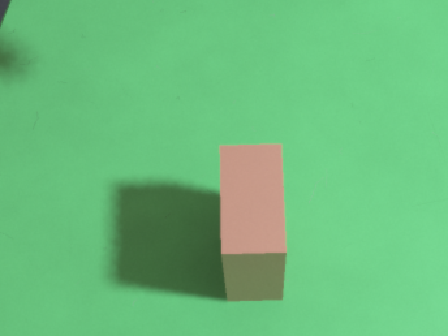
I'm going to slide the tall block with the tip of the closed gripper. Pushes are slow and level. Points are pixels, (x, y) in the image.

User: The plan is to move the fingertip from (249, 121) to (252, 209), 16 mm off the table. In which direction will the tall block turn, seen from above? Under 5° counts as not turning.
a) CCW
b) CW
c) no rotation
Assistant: c
